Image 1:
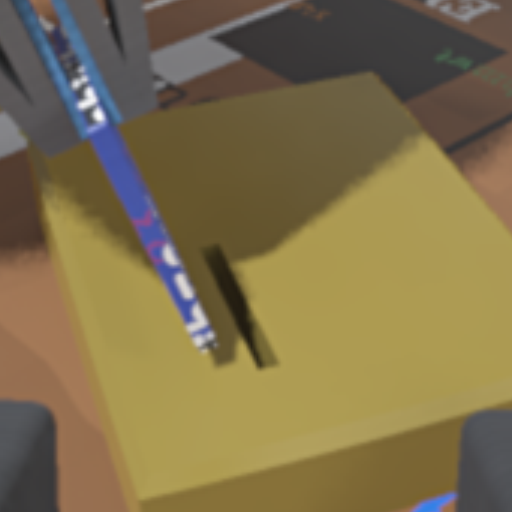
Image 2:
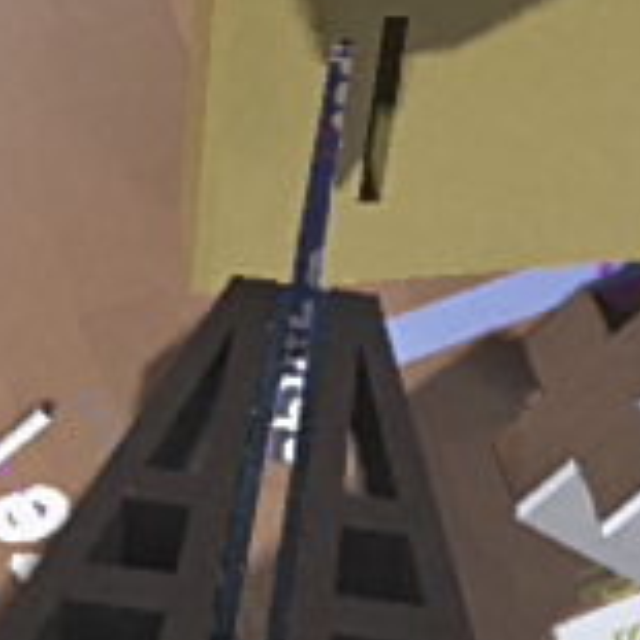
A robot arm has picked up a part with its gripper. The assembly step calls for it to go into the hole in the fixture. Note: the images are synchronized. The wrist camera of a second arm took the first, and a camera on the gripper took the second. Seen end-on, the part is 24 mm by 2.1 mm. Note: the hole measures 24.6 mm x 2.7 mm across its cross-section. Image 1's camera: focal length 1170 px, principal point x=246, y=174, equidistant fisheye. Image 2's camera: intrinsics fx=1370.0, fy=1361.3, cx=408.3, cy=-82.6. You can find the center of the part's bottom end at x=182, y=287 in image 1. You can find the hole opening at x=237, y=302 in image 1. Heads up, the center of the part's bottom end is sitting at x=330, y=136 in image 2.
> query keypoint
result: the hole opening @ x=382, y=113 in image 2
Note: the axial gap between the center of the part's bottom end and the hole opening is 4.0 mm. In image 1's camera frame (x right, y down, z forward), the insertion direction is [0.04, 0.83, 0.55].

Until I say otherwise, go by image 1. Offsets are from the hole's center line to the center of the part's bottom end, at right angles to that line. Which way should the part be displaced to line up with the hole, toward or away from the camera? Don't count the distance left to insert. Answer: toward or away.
away
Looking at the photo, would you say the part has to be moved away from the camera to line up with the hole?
Yes
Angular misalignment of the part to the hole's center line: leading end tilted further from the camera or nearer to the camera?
Further
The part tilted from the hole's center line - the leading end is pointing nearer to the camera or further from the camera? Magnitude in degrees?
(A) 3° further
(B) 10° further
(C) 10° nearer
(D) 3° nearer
A
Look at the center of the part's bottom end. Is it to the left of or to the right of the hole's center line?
Left
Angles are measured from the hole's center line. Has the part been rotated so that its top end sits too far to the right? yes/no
no
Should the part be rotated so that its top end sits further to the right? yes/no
yes
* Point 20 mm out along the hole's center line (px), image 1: x=229, y=164
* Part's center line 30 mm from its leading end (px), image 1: x=82, y=86
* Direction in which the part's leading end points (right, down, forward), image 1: [0.31, 0.75, 0.58]
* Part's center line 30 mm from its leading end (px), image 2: x=296, y=342
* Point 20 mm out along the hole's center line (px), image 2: x=430, y=237
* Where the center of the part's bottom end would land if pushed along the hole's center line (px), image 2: x=323, y=113
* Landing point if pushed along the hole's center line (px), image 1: x=184, y=313
